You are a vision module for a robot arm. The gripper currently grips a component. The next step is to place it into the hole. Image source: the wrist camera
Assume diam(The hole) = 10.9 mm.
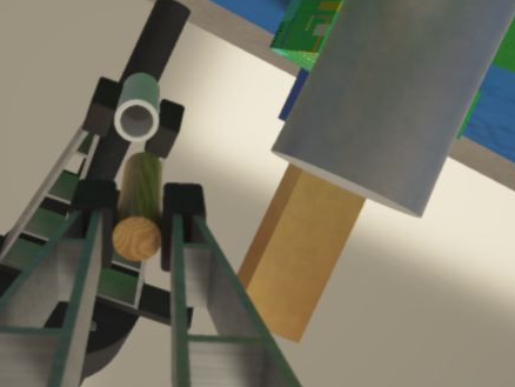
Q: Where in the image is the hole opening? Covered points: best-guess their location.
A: x=136, y=121
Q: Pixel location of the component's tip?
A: x=143, y=169
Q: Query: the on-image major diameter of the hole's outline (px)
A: 33
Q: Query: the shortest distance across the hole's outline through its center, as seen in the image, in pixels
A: 31
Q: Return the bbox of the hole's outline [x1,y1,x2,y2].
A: [119, 105, 153, 136]
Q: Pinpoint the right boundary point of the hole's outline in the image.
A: x=152, y=123
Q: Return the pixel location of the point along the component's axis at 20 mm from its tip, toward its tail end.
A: x=140, y=198
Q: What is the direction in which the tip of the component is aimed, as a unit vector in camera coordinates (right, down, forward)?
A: [0.04, -0.32, 0.95]
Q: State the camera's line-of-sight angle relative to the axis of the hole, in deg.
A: 17
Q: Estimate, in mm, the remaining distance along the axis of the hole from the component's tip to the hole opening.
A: 36.3 mm
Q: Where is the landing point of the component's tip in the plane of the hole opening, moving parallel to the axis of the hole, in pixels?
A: x=147, y=130
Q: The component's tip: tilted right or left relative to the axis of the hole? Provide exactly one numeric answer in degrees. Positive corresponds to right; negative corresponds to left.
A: 0
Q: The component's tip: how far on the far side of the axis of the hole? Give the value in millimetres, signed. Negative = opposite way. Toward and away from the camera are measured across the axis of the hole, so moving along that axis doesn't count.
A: 2.9
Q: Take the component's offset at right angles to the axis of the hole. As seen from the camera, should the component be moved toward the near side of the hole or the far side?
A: near
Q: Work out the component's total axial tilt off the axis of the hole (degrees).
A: 0
